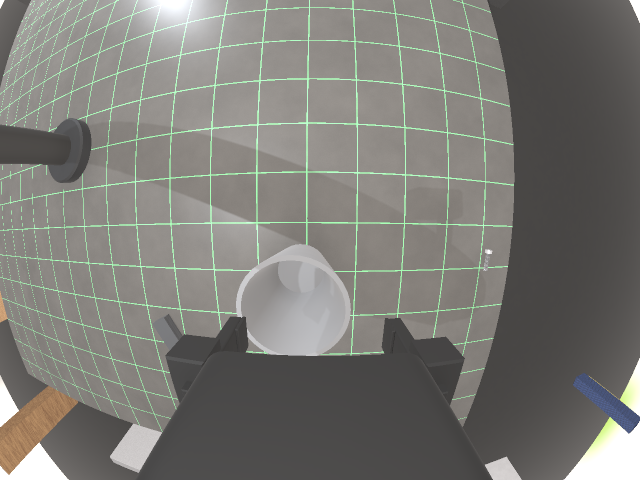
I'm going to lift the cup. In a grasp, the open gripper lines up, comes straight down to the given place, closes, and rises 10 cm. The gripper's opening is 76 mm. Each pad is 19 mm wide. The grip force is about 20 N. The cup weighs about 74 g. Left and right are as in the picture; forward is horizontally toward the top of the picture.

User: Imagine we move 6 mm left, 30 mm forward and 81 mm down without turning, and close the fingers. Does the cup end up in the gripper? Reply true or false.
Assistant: false

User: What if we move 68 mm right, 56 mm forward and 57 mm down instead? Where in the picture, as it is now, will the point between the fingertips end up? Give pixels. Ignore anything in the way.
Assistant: [408, 221]

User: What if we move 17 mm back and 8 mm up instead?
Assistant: [315, 366]

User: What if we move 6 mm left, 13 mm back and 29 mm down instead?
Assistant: [306, 329]

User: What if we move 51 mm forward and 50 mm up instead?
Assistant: [313, 269]

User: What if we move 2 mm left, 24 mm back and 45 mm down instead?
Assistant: [313, 333]

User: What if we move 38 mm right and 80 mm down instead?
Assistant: [361, 286]

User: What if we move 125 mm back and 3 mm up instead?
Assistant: [316, 465]

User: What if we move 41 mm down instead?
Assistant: [315, 305]
